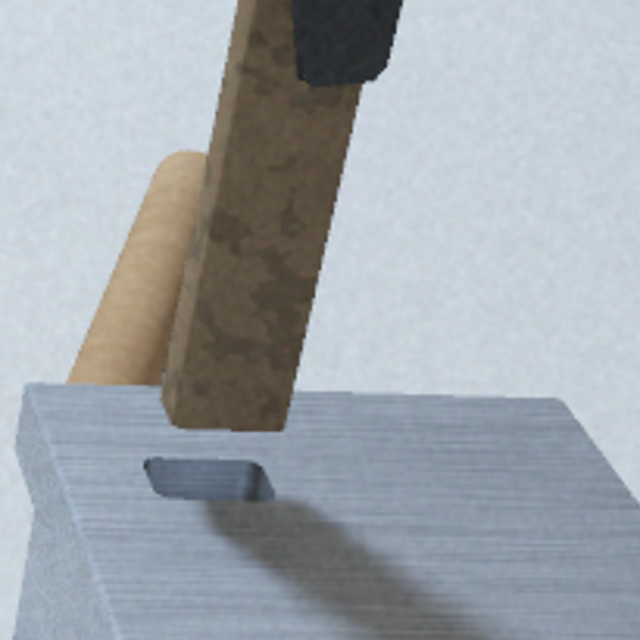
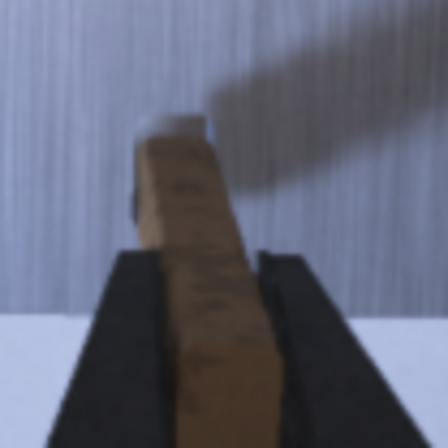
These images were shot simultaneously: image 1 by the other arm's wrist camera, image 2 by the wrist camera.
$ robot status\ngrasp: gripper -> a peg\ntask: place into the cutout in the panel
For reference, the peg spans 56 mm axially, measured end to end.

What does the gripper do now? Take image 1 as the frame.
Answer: It's lined up and straight, so push it straight in.
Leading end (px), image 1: [221, 413]
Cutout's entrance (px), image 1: [208, 479]
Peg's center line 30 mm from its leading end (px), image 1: [288, 98]
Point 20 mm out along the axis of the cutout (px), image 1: [249, 281]
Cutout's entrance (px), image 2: [172, 173]
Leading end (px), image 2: [175, 193]
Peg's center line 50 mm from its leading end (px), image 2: [220, 391]
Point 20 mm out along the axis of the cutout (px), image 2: [186, 234]
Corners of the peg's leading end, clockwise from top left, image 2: [141, 135], [213, 136], [209, 250], [138, 249]
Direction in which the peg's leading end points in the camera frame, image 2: [-0.05, -0.16, 0.99]
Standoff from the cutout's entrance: 6.8 mm
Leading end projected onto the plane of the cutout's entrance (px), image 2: [171, 174]
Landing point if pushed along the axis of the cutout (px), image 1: [208, 478]
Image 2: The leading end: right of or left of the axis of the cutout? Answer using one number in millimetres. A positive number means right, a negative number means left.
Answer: -0.1
